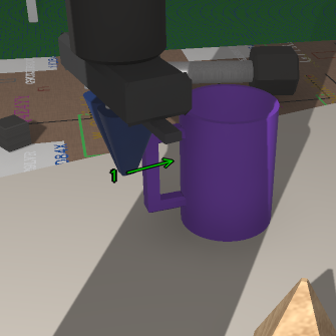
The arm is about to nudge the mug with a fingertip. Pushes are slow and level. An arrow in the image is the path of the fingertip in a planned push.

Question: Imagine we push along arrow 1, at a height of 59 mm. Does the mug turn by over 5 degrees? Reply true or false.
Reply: false
